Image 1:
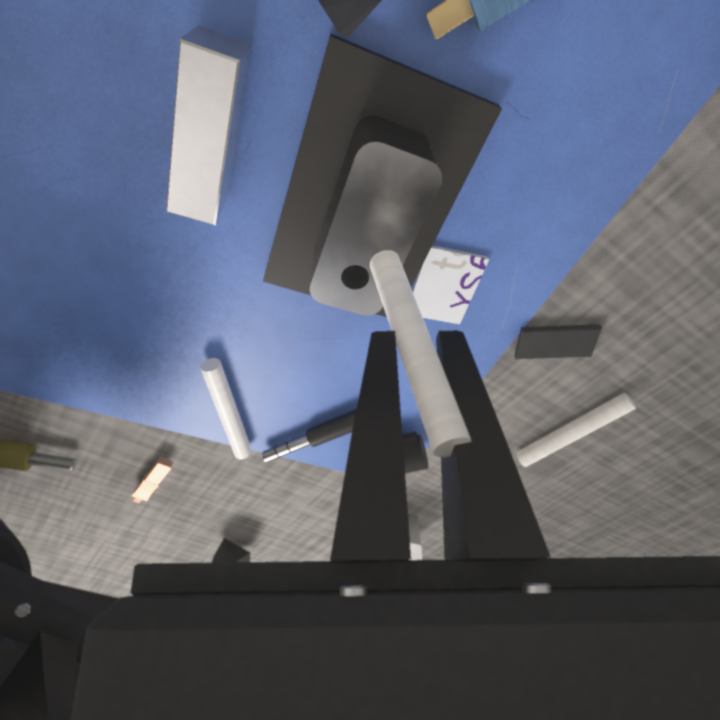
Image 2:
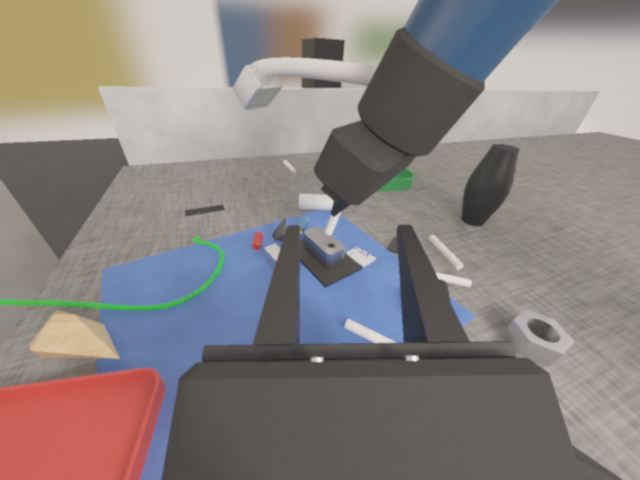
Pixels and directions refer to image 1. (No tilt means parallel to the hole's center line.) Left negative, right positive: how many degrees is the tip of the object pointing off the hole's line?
-11°
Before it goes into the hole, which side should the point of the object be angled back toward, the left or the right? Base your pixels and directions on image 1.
It should be angled back toward the right.
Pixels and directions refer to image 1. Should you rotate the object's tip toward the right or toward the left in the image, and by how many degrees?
Toward the right, 11°
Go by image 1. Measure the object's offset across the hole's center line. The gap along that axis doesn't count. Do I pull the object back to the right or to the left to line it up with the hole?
left
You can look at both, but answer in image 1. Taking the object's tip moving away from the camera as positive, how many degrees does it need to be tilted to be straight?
13°
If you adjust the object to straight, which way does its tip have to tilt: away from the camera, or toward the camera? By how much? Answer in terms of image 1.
Away from the camera, 13 degrees
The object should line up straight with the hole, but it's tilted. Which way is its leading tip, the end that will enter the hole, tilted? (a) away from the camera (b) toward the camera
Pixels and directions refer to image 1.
b
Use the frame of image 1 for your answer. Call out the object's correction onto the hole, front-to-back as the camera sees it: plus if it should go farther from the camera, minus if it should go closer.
+10.2 mm
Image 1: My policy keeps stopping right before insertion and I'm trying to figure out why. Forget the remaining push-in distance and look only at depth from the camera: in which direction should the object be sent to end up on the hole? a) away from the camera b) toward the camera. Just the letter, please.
a
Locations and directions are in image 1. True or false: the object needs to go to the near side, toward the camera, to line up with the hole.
False
